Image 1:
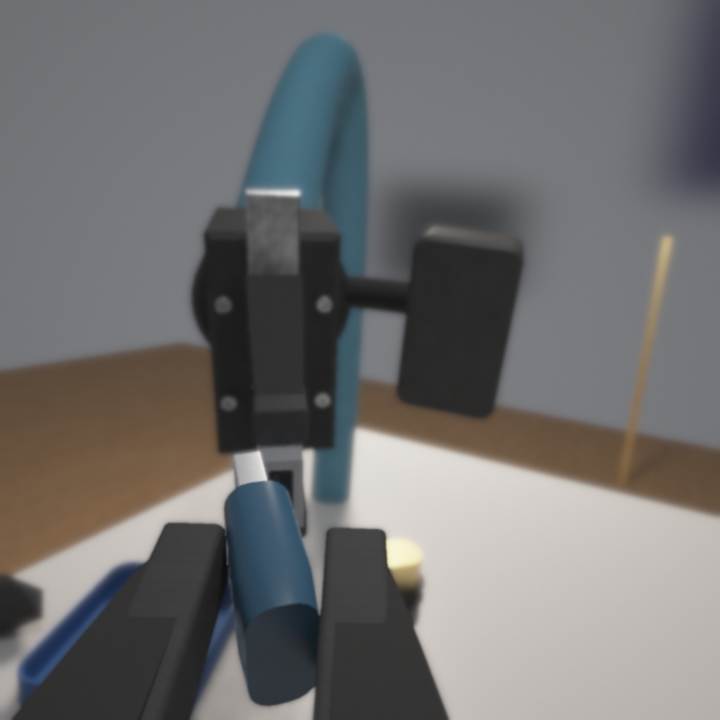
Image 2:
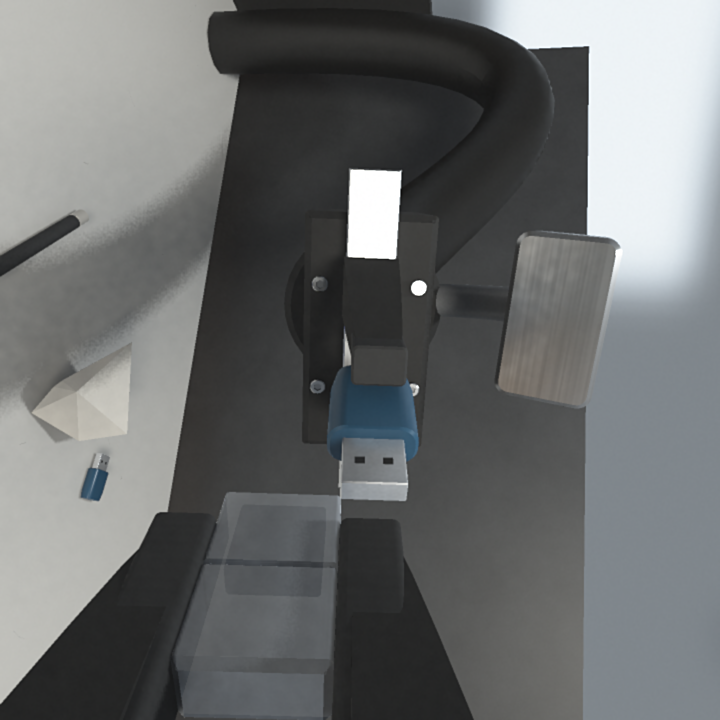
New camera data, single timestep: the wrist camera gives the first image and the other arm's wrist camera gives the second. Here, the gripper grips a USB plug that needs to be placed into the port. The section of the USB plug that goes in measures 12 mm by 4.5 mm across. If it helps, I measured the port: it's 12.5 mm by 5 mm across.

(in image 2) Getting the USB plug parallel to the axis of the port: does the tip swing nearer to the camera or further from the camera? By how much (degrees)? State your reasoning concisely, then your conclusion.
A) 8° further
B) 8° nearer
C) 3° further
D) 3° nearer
Tip at (373, 492)
30 mm back along its center line: (371, 392)
If it were straight, that would be at (370, 408)
The difference has a component of 16.9 px nearer to the camera
At about 3.9 px/mm, that's 16.9 / 3.9 = 4.3 mm
Its rear end leans asin(4.3 / 30) = 8° that way, so its tip points further from the camera
Answer: B
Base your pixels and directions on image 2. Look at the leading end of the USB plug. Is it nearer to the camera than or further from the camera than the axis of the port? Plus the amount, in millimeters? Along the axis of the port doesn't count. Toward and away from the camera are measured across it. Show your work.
Image 2: tip at (373, 492), port at (284, 519)
Image 1: tip at (247, 482), port at (280, 496)
Let g be the gap along the axis, d the offset away from image 2's camera, and s the offset to the right in image 2
s ≈ 14.3 mm
In image 2 it looks 6.9 mm out along the axis: 0.66 g - 0.75 d + 0.09 s = 6.9
In image 1 it looks -5.4 mm across the axis (right is positive): -1.0 d = -5.4
Solving: g = 14.6 mm, d = 5.4 mm
Answer: further, 5.4 mm
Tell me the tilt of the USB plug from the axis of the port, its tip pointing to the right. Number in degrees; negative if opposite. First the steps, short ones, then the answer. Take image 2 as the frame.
Tip at (373, 492)
30 mm back along its center line: (371, 392)
If it were straight, that would be at (370, 408)
The difference has a component of 0.6 px to the left
At about 4.43 px/mm, that's 0.6 / 4.43 = 0.1 mm
Its rear end leans asin(0.1 / 30) = 0° that way
Answer: 0
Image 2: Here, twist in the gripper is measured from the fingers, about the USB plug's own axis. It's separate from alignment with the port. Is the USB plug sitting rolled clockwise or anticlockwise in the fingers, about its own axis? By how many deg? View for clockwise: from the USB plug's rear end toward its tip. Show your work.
Across its tip, its midline runs from (340, 490) to (407, 493)
Square in the fingers, that would run from (340, 490) to (407, 493)
So it's rolled about 0°
Answer: 0°
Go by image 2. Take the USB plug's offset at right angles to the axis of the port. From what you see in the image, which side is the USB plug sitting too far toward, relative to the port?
The right
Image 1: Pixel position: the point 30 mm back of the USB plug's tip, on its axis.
(277, 626)
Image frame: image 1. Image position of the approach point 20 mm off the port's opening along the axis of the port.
(284, 568)
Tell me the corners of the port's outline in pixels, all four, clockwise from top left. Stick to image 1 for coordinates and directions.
(267, 470), (293, 469), (293, 519), (269, 521)
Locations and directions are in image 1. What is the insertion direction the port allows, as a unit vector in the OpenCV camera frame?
[-0.16, -0.40, 0.90]
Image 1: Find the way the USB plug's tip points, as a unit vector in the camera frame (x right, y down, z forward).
[-0.30, -0.39, 0.87]
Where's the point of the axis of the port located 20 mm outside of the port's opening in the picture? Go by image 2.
(297, 444)
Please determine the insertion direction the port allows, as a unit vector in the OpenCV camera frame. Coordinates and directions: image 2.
[0.00, 0.42, -0.91]
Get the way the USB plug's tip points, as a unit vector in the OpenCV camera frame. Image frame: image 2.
[0.00, 0.55, -0.84]
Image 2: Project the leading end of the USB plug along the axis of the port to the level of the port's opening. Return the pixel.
(376, 551)
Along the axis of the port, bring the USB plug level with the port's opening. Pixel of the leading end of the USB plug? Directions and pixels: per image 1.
(249, 437)
